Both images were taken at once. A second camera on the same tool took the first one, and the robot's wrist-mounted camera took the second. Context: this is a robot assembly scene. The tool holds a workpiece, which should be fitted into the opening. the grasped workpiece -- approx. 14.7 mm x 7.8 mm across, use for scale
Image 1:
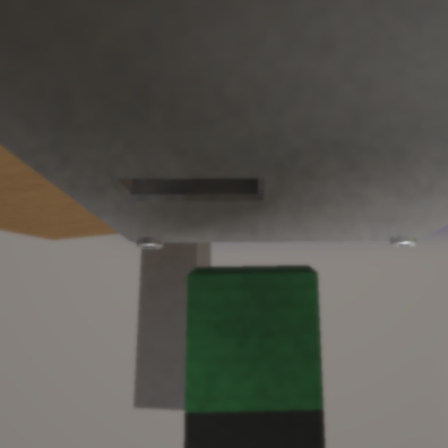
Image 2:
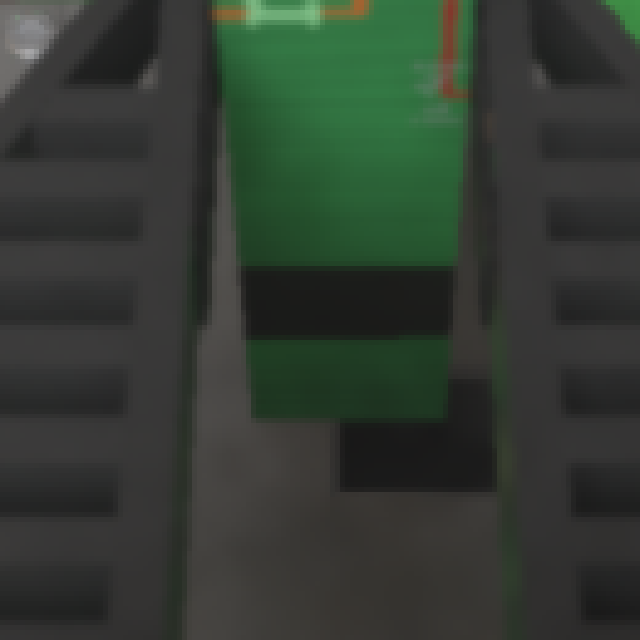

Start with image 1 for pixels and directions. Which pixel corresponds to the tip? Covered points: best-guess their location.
[253, 268]

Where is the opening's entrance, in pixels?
[190, 190]

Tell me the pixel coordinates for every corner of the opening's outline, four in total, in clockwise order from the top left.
[113, 180], [258, 179], [258, 199], [131, 199]

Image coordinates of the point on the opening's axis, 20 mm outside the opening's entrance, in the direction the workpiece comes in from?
[186, 360]

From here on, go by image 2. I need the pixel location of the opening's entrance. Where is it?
[443, 431]

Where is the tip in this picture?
[348, 377]

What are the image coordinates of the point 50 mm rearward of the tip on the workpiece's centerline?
[344, 32]

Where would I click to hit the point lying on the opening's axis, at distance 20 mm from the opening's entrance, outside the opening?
[452, 321]

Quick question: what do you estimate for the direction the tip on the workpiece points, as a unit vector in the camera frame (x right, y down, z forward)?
[0.01, 0.58, 0.82]

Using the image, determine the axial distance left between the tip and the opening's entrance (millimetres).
10 mm

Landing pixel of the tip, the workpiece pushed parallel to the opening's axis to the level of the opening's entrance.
[348, 428]

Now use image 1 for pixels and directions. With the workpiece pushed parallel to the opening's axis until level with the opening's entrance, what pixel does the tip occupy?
[252, 190]

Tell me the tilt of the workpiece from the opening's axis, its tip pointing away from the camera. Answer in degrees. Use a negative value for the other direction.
0

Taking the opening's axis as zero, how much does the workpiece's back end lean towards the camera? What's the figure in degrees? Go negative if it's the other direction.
0

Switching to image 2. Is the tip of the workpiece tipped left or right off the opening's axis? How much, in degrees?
0°
